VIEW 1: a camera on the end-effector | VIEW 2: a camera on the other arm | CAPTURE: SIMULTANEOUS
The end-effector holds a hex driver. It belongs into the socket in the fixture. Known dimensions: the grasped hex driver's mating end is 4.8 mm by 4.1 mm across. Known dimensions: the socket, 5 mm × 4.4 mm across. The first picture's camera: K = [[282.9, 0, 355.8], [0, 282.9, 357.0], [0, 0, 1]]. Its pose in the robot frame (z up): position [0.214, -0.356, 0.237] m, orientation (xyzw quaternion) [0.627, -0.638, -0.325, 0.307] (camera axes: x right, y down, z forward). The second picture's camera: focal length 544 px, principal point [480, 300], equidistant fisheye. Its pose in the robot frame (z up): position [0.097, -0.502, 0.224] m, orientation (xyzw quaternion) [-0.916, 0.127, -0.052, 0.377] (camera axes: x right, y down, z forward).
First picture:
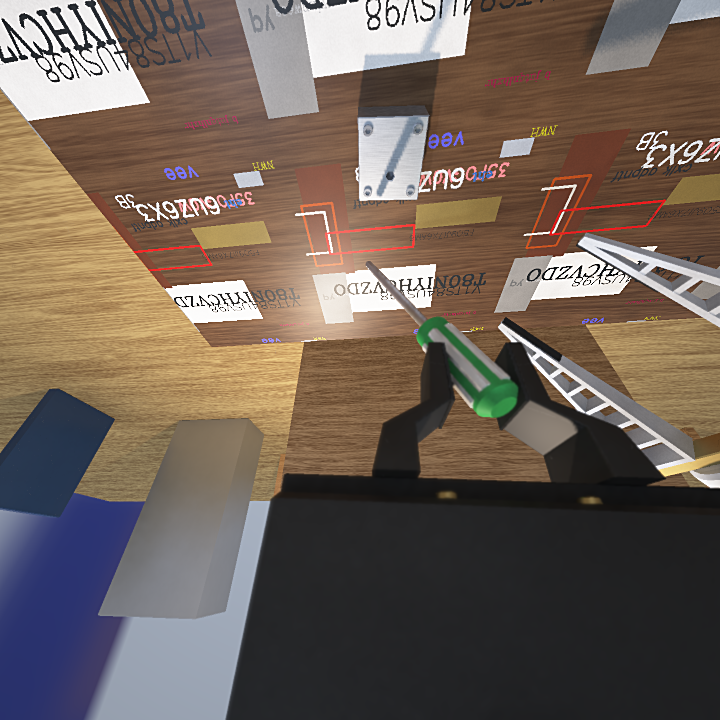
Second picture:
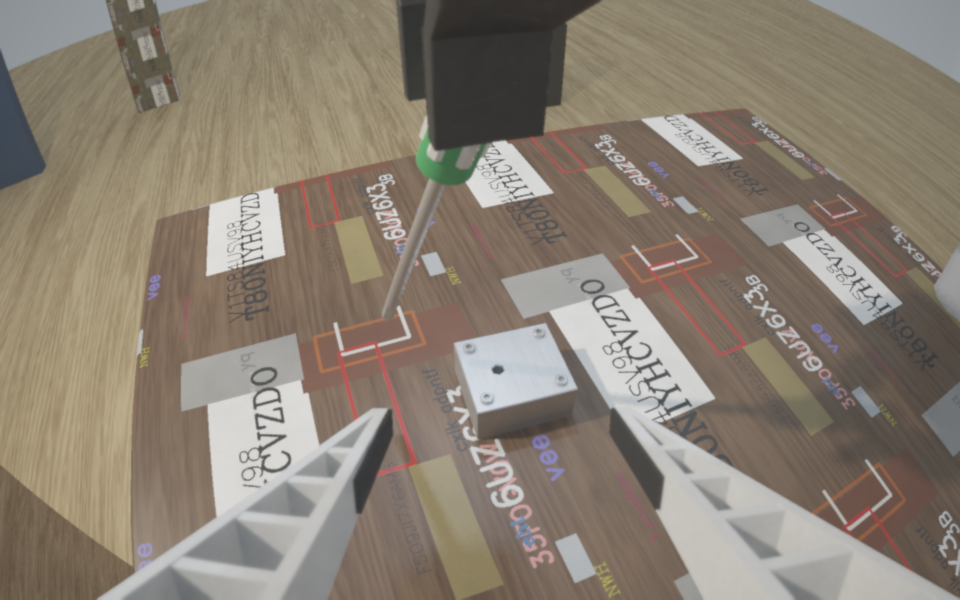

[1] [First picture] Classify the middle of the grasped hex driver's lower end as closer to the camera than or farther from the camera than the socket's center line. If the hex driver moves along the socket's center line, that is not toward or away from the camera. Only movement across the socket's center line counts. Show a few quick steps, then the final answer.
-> The first picture: tip at [368, 264], socket at [390, 176]
The second picture: tip at [387, 315], socket at [497, 369]
Let g be the gap along the axis, d the offset away from the first picture's camera, and s the offset to the right in the first picture
s ≈ -17.1 mm
In the first picture it looks 44.9 mm out along the axis: 0.36 g + 0.93 d + 0.11 s = 44.9
In the second picture it looks 18.1 mm out along the axis: 0.61 g - 0.33 d - 0.72 s = 18.1
Solving: g = 30.3 mm, d = 38.6 mm
Final answer: Farther
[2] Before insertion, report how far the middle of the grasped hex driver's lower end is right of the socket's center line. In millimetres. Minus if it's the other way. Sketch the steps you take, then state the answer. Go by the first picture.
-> Tip at [368, 264], socket at [390, 176]
Gap along the axis ≈ 30.5 mm
Pushed straight in, it lands at [368, 238]
Its miss has a component of 25.9 px left
Scale that way ≈ 1.51 px/mm
Offset = 25.9 / 1.51 = 17.2 mm
Final answer: -17.2
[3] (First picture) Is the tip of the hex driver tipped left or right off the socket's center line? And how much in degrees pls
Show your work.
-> Tip at [368, 264]
50 mm back along its center line: [399, 297]
If it were straight, that would be at [369, 318]
The difference has a component of 31.6 px right
At about 1.87 px/mm, that's 31.6 / 1.87 = 16.9 mm
Its tail end leans asin(16.9 / 50) = 20° that way, so its tip points left
Final answer: Left, 20 deg
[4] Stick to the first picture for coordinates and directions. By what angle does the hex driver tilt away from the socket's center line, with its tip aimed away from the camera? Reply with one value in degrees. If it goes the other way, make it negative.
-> 12
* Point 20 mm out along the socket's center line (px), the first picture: [392, 191]
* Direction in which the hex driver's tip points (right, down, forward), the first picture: [-0.30, -0.60, 0.75]
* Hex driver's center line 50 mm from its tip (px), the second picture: [415, 240]
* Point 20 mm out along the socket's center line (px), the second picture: [499, 337]
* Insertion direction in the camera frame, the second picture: [0.00, 0.70, 0.71]
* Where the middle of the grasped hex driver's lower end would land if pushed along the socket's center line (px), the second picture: [396, 365]
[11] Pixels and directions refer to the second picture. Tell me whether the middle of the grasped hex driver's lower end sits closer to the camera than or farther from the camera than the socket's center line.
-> Farther
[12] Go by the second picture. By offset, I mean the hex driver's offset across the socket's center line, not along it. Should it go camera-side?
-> Yes.
